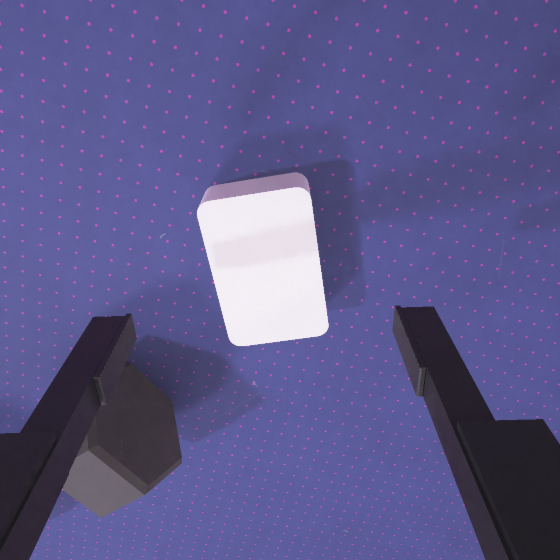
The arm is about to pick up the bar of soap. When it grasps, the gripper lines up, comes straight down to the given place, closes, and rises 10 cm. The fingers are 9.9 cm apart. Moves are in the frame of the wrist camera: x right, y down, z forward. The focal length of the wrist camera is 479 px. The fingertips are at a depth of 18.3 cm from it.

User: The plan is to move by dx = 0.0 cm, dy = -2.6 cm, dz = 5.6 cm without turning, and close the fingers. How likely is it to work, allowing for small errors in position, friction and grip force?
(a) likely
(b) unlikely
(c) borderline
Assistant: a

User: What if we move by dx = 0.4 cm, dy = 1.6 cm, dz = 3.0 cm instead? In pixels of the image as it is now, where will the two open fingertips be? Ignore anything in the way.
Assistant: [164, 355] and [387, 349]

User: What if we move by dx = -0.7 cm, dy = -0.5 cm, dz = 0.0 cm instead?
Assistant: [115, 312] and [374, 304]
